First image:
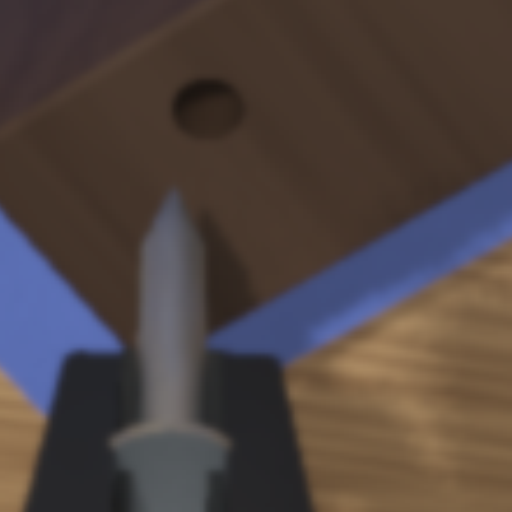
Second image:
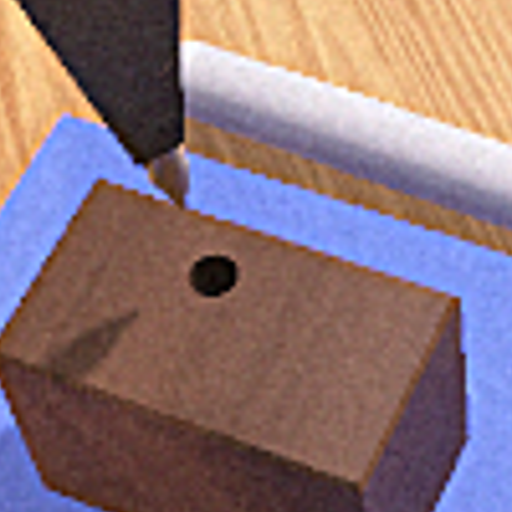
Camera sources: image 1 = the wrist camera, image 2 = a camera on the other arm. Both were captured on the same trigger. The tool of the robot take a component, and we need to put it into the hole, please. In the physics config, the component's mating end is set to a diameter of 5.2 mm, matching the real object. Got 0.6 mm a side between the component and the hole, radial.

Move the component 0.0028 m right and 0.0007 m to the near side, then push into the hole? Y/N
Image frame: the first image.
No. Tilt the component's tail end 5° to the near side, pivoting on its tip. Then make that move, and slide it straight in.
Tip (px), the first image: (174, 192)
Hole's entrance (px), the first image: (207, 109)
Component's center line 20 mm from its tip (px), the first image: (171, 359)
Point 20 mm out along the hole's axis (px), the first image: (208, 240)
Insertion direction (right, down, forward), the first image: [-0.01, -0.46, 0.89]
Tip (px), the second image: (183, 206)
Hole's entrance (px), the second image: (213, 275)
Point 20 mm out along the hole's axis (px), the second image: (189, 179)
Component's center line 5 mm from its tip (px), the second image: (174, 183)
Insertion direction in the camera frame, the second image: [0.09, 0.54, 0.84]
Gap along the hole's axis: 0.0120 m
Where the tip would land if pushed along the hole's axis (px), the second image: (198, 262)
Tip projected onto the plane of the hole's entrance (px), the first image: (176, 116)
